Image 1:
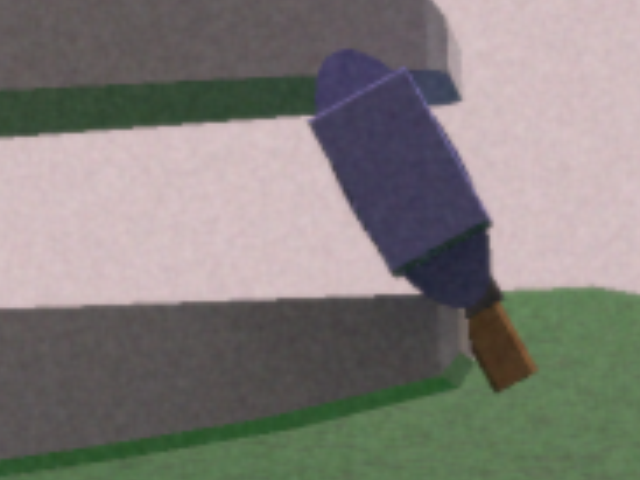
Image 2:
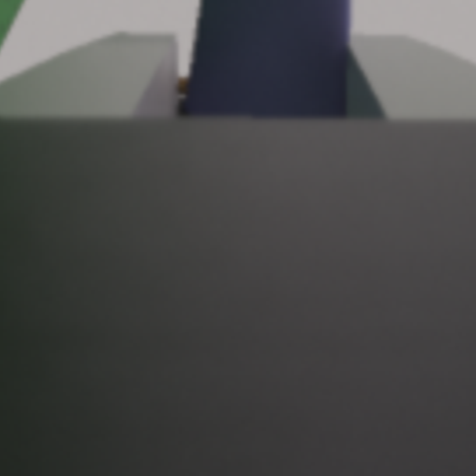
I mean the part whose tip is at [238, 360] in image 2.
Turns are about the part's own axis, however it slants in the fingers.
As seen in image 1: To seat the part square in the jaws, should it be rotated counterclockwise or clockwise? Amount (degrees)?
27 degrees clockwise
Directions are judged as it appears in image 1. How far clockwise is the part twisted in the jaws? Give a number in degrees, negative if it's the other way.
-27
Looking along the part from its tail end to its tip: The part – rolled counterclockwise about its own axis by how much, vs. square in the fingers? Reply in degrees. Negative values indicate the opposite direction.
-27
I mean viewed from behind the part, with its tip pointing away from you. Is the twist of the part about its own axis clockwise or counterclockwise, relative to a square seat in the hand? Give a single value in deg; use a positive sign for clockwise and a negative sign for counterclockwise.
27
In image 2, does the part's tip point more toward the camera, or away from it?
Away
